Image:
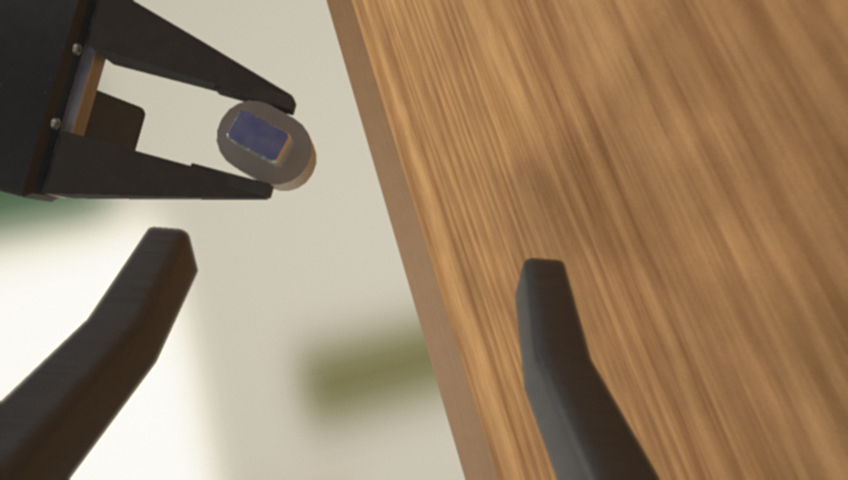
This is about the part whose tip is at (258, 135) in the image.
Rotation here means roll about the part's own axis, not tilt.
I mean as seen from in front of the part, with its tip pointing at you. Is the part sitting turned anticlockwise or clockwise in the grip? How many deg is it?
Clockwise, 13 deg
